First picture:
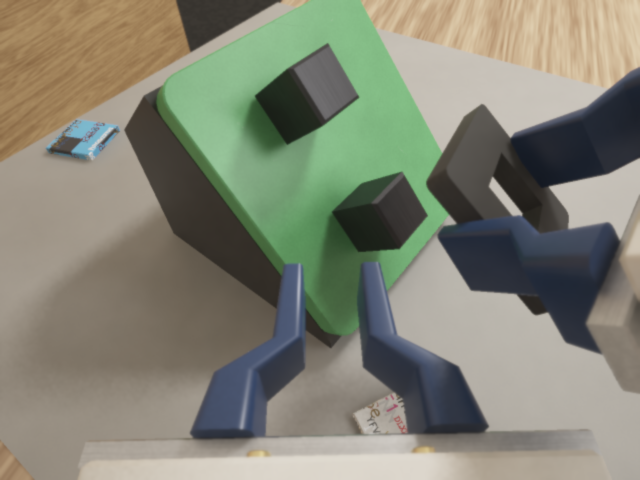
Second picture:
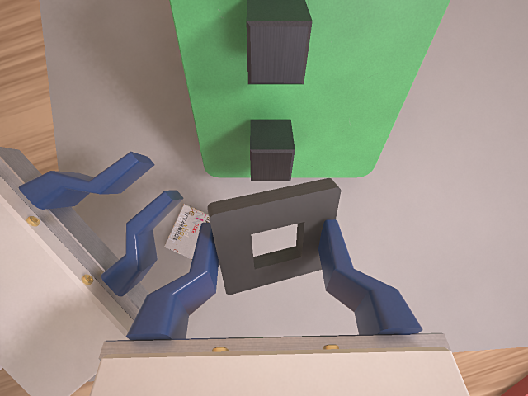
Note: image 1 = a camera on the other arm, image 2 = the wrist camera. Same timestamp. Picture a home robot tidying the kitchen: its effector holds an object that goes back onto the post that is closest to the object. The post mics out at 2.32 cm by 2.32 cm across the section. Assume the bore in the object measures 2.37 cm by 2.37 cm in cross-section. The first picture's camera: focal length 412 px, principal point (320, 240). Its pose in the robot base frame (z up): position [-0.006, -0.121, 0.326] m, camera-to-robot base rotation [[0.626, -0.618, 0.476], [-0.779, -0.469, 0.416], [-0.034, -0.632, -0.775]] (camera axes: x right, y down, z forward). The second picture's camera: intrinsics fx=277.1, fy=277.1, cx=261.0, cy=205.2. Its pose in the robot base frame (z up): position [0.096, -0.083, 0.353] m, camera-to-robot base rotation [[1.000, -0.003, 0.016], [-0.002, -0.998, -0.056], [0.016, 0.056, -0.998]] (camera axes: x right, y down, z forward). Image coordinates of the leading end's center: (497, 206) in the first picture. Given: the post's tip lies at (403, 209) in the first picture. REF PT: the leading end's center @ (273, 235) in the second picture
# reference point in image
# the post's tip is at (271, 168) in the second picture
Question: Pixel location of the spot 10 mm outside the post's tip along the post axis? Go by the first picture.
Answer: (422, 206)
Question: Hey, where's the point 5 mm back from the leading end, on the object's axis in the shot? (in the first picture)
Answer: (510, 199)
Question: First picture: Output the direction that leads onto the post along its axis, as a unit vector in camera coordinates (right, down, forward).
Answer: [-0.56, 0.07, 0.83]
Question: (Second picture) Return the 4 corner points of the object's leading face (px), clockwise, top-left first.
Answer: (206, 203), (333, 176), (320, 257), (223, 283)
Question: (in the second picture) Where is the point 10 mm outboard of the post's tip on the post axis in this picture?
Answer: (272, 181)
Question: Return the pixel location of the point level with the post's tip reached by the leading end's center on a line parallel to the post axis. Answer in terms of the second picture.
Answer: (270, 174)
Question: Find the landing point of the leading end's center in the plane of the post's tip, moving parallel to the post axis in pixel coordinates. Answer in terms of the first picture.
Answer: (408, 219)
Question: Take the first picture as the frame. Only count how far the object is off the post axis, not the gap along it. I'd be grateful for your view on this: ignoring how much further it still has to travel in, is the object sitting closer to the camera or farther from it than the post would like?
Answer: farther
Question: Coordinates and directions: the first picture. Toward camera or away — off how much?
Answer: 2 mm away from the camera.
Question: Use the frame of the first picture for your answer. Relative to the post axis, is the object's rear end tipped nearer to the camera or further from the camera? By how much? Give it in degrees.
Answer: 8° further
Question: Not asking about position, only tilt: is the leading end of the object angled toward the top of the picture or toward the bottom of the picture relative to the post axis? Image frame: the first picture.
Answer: Down
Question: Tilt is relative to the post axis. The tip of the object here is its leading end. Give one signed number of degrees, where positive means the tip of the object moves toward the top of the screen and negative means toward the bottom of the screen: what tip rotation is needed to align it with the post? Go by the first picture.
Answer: 18
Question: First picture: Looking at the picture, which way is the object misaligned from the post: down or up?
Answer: Down
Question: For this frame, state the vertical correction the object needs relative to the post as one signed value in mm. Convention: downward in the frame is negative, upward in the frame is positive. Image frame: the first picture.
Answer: +5 mm
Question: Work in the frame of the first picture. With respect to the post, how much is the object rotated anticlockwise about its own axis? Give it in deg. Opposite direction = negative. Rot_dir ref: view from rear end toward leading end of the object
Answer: +1
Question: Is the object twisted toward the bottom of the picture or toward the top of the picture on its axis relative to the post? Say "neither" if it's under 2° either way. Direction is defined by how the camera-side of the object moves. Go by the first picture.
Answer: neither
